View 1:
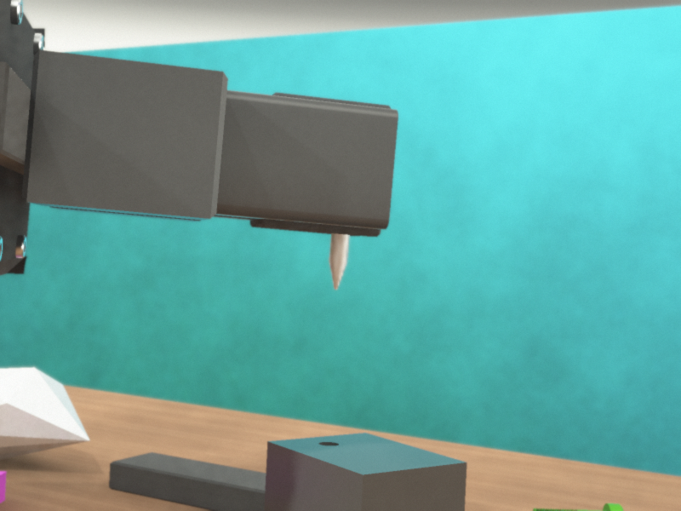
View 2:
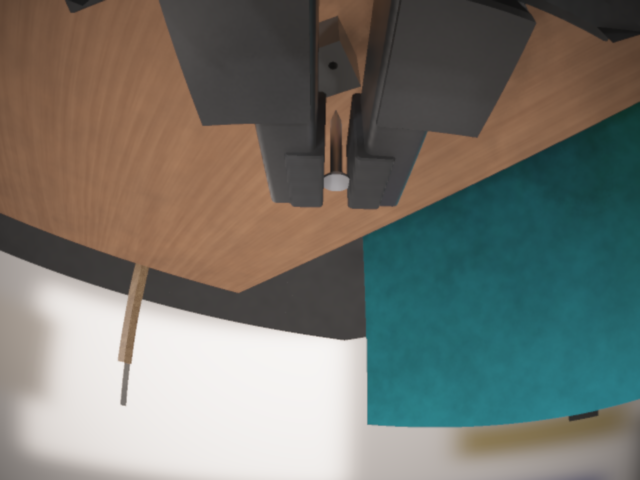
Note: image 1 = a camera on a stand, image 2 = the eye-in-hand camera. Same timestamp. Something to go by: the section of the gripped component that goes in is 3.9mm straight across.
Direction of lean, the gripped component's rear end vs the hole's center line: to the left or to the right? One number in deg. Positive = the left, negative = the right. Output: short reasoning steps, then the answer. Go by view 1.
Tip at (335, 289)
10 mm back along its center line: (339, 242)
If it were straight, that would be at (338, 242)
The difference has a component of 1.9 px to the right
At about 4.76 px/mm, that's 1.9 / 4.76 = 0.4 mm
Its rear end leans asin(0.4 / 10) = 2° that way, so its tip points to the left
Final answer: -2

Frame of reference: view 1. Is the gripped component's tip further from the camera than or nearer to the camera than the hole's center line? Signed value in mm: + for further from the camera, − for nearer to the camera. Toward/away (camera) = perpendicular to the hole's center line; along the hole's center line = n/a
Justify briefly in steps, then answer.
View 1: tip at (335, 289), hole at (328, 443)
View 2: tip at (335, 110), hole at (333, 65)
Let g be the gap along the axis, d the offset away from view 1's camera, and s the offset to the right in view 1
s ≈ -0.1 mm
In view 1 it looks 31.8 mm out along the axis: 0.98 g + 0.19 d = 31.8
In view 2 it looks 0.6 mm across the axis (right is positive): 0.97 d - 0.24 s = 0.6
Solving: g = 32.3 mm, d = 0.6 mm
Final answer: 0.6
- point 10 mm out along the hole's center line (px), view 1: (331, 396)
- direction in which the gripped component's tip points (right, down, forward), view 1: [-0.09, 1.00, 0.00]
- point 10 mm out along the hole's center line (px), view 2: (333, 77)
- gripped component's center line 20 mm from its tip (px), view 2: (336, 151)
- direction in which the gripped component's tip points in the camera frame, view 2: [0.03, -0.91, 0.42]
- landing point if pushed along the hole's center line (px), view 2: (334, 65)
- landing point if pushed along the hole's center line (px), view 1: (328, 443)
